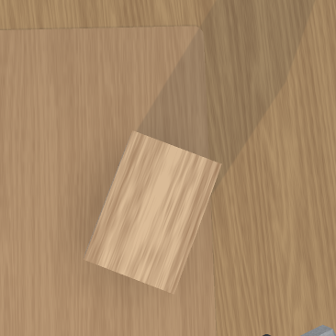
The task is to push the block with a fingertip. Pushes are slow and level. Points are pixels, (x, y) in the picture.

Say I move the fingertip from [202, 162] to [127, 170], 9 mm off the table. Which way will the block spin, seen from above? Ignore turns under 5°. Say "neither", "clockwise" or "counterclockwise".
counterclockwise
